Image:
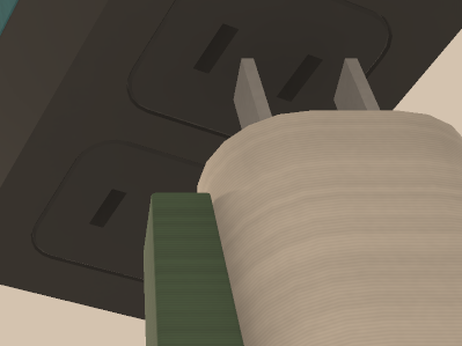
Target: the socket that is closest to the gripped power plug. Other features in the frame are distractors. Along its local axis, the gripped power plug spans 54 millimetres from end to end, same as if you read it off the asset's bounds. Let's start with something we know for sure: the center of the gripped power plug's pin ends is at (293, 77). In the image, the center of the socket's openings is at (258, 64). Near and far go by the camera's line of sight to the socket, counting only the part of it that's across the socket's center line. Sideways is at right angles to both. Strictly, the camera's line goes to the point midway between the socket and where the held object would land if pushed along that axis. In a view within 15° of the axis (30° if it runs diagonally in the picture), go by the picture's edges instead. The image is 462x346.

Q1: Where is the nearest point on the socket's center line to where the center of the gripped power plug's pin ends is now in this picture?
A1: (263, 75)
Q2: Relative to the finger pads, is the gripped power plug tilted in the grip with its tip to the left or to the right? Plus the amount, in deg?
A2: 0°
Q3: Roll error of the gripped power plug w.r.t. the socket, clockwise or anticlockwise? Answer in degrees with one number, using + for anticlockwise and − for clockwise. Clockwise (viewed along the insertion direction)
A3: 24
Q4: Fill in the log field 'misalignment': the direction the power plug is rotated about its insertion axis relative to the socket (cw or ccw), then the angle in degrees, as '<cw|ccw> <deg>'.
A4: ccw 24
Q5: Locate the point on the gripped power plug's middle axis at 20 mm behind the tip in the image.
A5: (332, 185)
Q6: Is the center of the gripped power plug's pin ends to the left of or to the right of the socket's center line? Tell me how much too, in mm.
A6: 3.2 mm right
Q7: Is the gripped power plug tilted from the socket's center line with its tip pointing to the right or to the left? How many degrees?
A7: 4° right
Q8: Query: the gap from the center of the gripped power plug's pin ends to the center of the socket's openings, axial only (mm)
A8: 2.4
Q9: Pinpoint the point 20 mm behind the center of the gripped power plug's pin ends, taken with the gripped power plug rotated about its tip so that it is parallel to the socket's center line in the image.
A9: (345, 184)
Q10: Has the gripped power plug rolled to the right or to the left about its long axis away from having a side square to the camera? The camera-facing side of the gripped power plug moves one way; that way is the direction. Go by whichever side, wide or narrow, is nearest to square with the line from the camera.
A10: right
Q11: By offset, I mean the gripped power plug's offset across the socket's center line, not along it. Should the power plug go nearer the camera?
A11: Yes
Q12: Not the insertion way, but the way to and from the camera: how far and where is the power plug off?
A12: 2.4 mm too far from the camera
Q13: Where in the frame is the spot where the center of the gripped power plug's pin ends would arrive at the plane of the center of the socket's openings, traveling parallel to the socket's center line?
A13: (288, 66)
